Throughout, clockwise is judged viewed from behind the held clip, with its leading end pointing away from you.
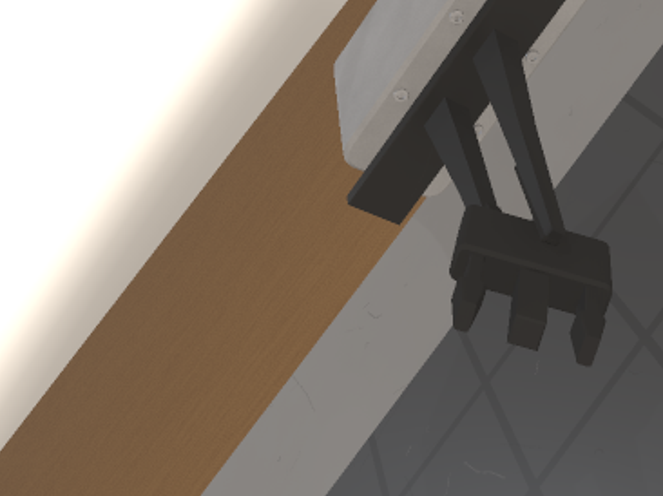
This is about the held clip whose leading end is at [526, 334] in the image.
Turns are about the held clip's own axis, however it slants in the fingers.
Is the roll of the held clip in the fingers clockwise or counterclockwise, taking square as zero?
clockwise
